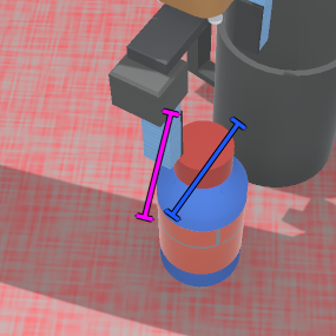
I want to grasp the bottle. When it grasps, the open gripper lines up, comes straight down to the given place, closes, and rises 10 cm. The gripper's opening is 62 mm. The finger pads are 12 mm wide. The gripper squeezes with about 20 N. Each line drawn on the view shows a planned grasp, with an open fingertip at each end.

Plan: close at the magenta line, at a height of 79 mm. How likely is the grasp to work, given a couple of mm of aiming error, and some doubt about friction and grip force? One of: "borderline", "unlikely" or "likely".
unlikely
